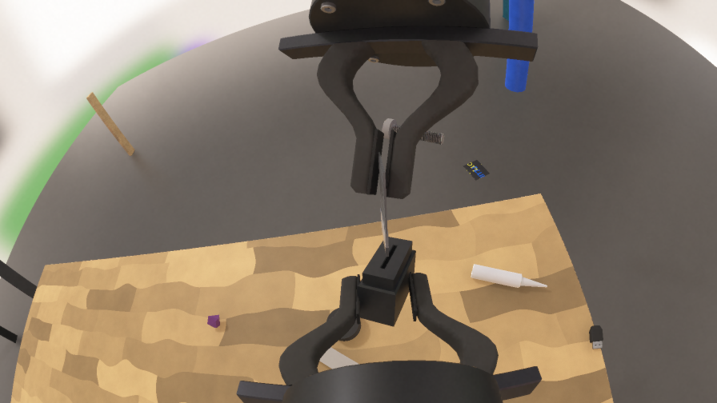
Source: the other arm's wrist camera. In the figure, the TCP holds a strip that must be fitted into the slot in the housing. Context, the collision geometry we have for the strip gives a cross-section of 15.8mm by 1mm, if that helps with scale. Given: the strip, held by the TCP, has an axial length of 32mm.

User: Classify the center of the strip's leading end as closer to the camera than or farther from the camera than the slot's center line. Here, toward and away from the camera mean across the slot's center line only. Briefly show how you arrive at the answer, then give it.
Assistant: Leading end at [385, 242], slot at [389, 255]
Gap along the axis ≈ 9.2 mm
Pushed straight in, it lands at [384, 262]
Its miss has a component of 6.5 px closer to the camera
Scale that way ≈ 1.54 px/mm
Offset = 6.5 / 1.54 = 4.2 mm
So: closer
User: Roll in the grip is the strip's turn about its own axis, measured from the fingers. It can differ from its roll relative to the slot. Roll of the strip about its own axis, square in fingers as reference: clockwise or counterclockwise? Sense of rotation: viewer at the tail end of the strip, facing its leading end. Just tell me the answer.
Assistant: counterclockwise
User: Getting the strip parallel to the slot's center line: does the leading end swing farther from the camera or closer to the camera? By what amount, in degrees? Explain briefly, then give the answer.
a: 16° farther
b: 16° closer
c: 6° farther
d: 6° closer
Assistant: If it were straight, the strip would be seen about 56° from end-on
It's seen about 50° from end-on
Its tail end leans 56 - 50 = 6° closer to the camera, so its leading end points farther from the camera
So: d
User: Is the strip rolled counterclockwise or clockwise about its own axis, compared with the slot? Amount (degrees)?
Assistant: 25° counterclockwise
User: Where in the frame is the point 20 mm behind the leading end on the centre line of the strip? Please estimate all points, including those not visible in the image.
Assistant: [383, 195]
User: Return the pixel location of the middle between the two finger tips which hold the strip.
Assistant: [379, 195]
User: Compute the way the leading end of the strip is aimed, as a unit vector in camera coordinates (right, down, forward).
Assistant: [0.08, 0.85, 0.52]
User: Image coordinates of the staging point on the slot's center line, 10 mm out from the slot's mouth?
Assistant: [389, 234]
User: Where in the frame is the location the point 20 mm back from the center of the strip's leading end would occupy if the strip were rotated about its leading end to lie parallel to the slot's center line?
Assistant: [385, 192]
